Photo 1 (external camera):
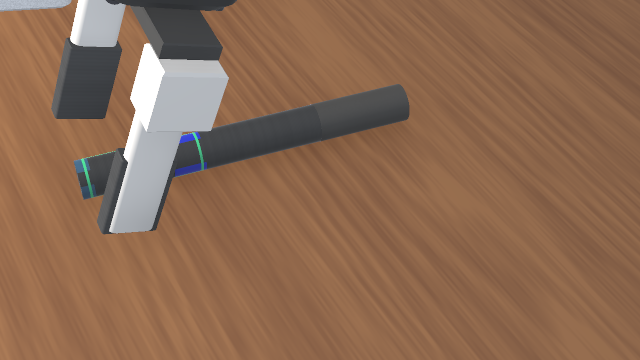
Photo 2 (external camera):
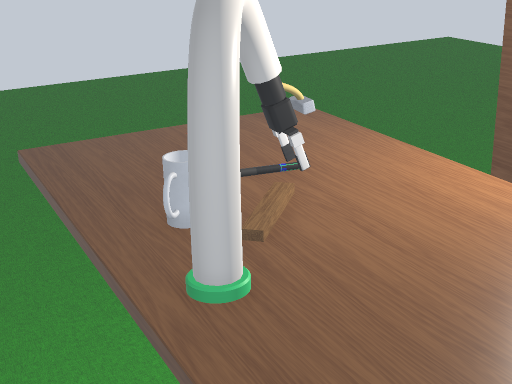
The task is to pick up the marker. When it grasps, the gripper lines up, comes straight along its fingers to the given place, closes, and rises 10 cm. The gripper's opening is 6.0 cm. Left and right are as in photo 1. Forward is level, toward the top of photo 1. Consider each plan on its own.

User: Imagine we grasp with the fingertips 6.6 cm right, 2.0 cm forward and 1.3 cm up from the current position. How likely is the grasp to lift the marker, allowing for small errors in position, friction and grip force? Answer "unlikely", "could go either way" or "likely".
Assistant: unlikely

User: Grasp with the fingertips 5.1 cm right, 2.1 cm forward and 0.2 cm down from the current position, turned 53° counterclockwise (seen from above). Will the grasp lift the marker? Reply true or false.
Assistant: false

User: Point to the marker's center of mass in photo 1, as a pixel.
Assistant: (248, 139)

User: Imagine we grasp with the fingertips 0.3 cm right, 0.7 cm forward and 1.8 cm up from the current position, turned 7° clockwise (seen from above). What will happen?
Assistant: The fingers miss it, and close on air.

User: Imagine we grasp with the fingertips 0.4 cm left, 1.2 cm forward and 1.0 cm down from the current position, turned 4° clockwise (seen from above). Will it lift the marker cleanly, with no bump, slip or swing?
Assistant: No.

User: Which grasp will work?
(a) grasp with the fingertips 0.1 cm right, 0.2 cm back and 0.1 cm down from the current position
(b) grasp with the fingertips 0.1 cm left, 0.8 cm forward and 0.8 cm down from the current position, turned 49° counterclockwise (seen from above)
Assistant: (a)

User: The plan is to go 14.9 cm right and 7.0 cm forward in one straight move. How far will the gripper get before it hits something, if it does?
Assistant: All the way

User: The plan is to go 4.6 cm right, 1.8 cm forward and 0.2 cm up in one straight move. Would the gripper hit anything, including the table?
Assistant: No.

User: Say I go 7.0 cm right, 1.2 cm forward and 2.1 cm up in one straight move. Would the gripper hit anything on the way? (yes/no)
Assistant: no
